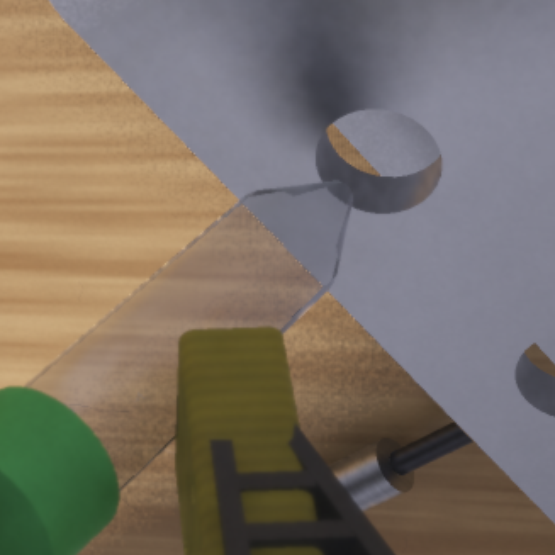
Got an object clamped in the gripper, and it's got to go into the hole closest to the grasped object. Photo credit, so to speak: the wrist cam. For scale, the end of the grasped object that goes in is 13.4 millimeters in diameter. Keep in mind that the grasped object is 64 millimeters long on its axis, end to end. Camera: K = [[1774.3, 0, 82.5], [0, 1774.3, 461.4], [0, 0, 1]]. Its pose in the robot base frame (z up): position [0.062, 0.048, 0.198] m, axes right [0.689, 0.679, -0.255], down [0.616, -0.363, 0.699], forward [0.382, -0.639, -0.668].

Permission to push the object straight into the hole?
No. Tilt the object's rear end 21° right, pivoting on its leading end. Shift the object 3.2 mm right and 2.2 mm towards the camera. Then push it straight in.
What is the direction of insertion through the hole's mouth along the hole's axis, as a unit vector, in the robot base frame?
[0.00, 0.00, -1.00]
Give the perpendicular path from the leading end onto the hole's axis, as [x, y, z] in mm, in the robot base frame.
[1.1, 3.8, 0.0]
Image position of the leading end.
[339, 194]
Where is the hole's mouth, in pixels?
[378, 162]
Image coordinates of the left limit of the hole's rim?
[316, 148]
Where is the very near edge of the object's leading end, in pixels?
[342, 182]
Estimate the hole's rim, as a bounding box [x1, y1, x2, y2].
[315, 109, 442, 213]
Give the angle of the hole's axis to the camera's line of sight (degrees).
36°
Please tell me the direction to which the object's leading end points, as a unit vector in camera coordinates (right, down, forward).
[0.59, -0.55, 0.60]
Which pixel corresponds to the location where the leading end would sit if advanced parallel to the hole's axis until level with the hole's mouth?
[345, 171]
